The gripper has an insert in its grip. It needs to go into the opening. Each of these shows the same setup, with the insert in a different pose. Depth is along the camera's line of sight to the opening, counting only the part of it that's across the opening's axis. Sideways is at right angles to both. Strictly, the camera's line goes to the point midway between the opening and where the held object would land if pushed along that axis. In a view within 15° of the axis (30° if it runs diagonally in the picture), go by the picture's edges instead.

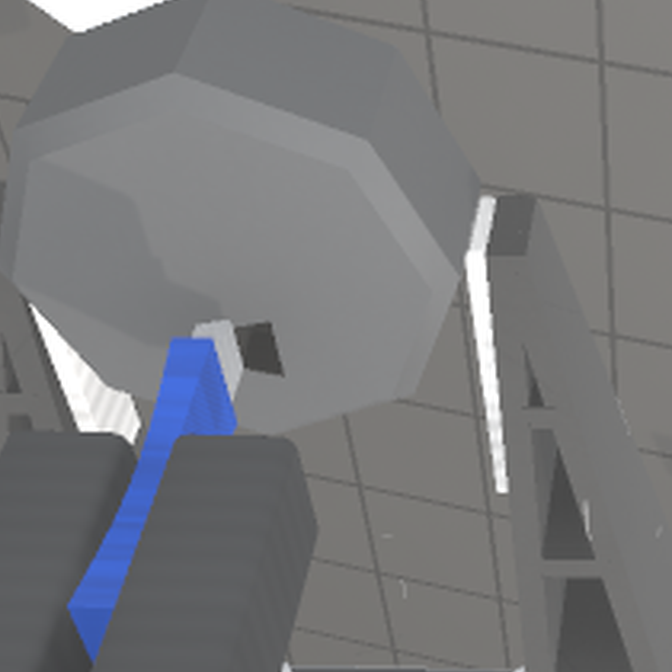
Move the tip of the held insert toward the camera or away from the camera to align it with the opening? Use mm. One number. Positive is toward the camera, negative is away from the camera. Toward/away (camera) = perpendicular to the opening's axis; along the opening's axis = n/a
-0.9
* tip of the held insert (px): (219, 341)
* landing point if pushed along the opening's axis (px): (223, 330)

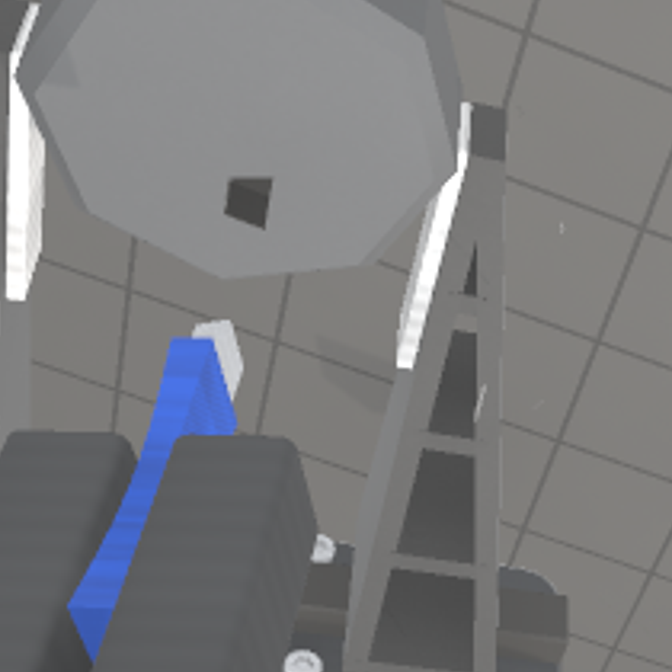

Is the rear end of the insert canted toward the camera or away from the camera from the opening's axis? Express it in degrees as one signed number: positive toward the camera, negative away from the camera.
0

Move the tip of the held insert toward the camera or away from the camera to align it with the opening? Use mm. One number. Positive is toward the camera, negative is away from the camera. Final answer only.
-1.3
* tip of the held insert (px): (219, 341)
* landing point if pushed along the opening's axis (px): (249, 190)

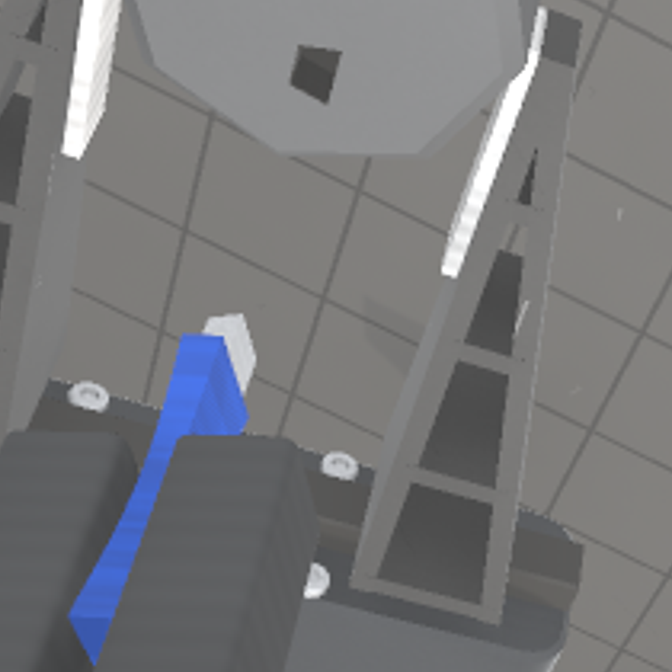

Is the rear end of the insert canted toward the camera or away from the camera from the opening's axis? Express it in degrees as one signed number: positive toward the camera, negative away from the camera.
-3

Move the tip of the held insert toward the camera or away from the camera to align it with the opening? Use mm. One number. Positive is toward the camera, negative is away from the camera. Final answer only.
8.2
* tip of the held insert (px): (232, 334)
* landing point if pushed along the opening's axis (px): (301, 138)

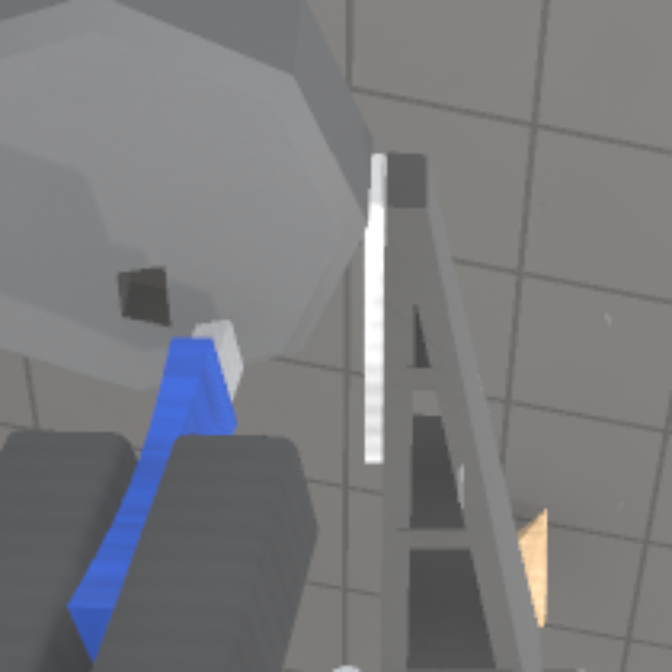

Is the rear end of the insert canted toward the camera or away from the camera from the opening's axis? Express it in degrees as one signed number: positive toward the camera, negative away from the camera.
-5

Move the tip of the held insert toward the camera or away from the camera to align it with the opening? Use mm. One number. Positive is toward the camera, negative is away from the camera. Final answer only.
2.1
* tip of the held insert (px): (219, 341)
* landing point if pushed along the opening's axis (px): (221, 329)
